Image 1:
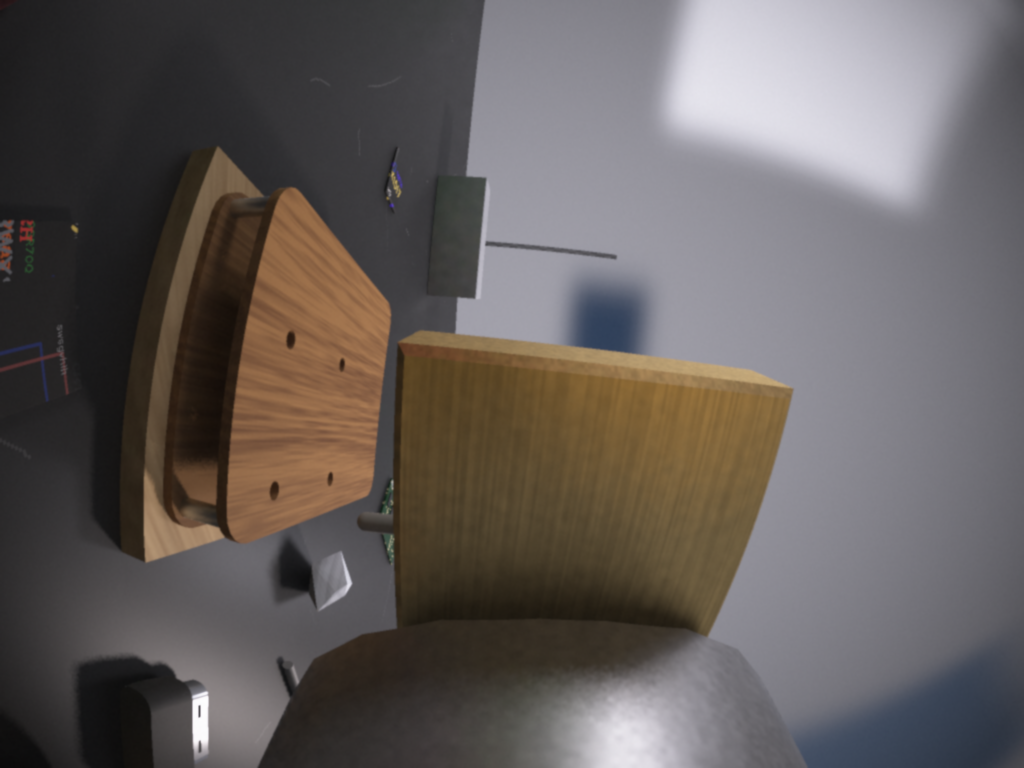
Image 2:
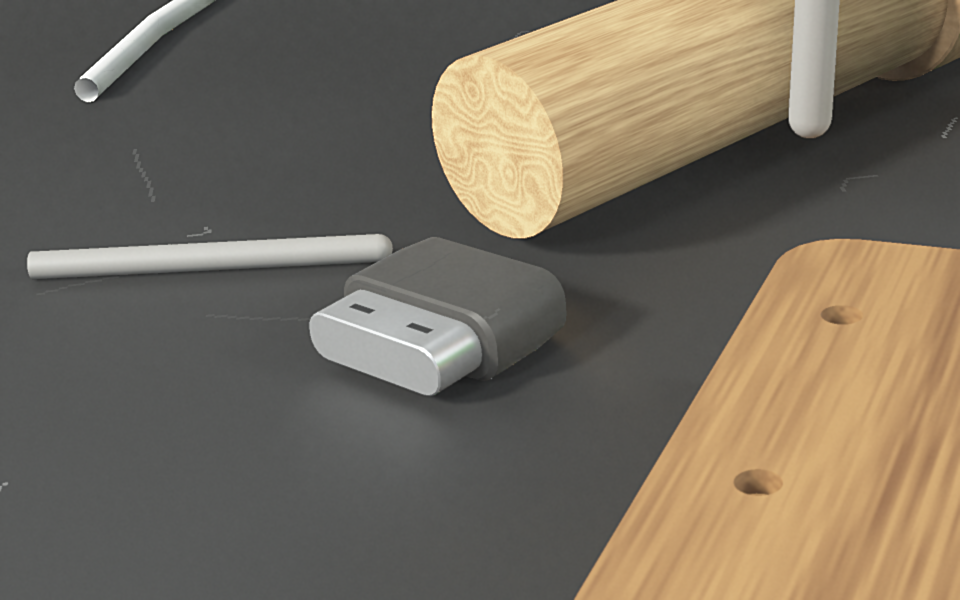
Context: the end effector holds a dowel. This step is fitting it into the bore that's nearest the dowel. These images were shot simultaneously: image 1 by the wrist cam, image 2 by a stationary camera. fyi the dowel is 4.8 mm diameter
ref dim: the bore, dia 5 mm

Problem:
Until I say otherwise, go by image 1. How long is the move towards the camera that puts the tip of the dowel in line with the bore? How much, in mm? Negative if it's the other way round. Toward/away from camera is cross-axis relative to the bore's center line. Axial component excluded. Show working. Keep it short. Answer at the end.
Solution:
Image 1: tip at (357, 520), bore at (274, 490)
Image 2: tip at (809, 136), bore at (841, 314)
Let g be the gap along the axis, d the offset away from image 1's camera, and s the offset downward in image 1
s ≈ 3.7 mm
In image 1 it looks 20.9 mm out along the axis: 0.88 g + 0.48 d - 0.01 s = 20.9
In image 2 it looks 20.3 mm out along the axis: 0.89 g - 0.42 d + 0.19 s = 20.3
Solving: g = 22.8 mm, d = 1.7 mm
Answer: 1.7
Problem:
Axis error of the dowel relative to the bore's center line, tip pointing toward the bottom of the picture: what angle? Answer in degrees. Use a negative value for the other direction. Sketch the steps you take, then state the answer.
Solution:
Tip at (357, 520)
10 mm back along its center line: (397, 525)
If it were straight, that would be at (397, 526)
The difference has a component of 1.8 px toward the top of the picture
At about 4.17 px/mm, that's 1.8 / 4.17 = 0.4 mm
Its back end leans asin(0.4 / 10) = 2° that way, so its tip points toward the bottom of the picture
Answer: 2
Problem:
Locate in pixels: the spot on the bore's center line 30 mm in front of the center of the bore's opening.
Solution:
(385, 509)
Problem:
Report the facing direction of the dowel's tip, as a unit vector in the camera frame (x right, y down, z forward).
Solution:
[-1.00, -0.04, 0.00]
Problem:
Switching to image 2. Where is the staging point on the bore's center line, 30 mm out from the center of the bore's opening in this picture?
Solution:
(846, 76)
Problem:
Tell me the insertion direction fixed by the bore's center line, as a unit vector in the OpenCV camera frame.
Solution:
[0.07, 0.89, 0.45]
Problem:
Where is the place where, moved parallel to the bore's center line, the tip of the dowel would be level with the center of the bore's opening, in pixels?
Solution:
(807, 314)
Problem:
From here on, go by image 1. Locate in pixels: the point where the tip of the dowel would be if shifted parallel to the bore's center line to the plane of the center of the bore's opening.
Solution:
(275, 505)
